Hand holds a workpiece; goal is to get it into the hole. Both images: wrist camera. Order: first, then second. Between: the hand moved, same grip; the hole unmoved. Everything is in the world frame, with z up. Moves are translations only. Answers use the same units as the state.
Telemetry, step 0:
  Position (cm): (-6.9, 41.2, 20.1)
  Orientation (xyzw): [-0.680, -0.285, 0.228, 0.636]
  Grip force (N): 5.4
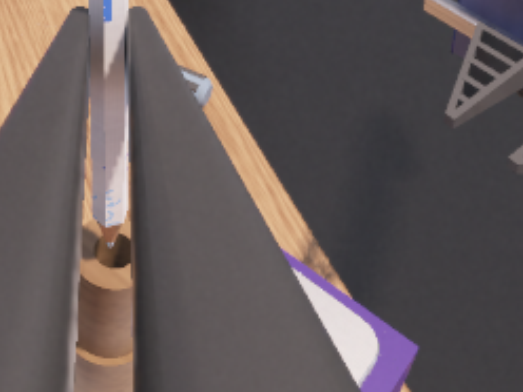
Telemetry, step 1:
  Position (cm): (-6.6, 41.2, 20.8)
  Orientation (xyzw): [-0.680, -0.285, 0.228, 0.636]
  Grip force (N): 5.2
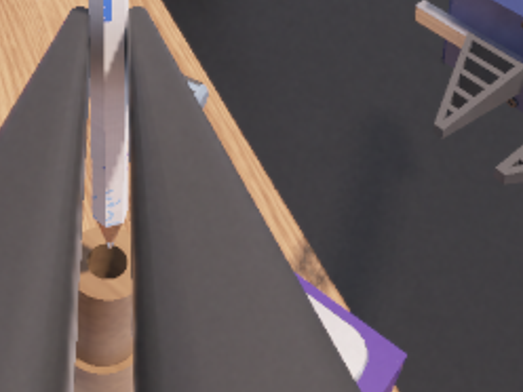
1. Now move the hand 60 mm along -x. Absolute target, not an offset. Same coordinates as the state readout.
(-12.6, 41.2, 20.8)
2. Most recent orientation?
[-0.680, -0.285, 0.228, 0.636]
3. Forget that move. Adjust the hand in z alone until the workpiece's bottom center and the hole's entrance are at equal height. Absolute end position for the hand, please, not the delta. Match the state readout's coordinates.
(-6.6, 41.2, 19.7)
